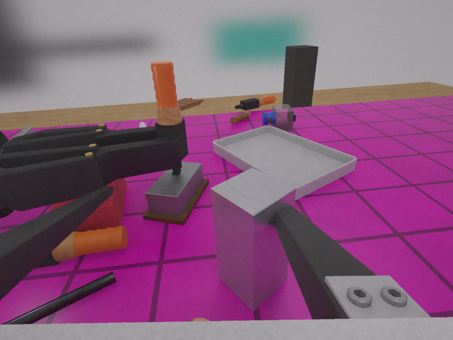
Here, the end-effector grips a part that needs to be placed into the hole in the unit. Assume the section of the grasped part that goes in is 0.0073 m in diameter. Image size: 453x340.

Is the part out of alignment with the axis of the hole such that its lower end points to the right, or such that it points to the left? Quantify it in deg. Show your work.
Lower end at [177, 173]
50 mm back along its center line: [169, 119]
If it were straight, that would be at [168, 119]
The difference has a component of 1.3 px to the right
At about 1.27 px/mm, that's 1.3 / 1.27 = 1.0 mm
Its rear end leans asin(1.0 / 50) = 1° that way, so its lower end points to the left
So: 1 degree left

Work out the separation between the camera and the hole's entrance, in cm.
23.0 cm

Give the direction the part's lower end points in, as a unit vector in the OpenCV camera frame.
[0.03, 0.87, 0.49]

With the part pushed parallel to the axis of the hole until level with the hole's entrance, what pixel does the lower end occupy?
[177, 173]
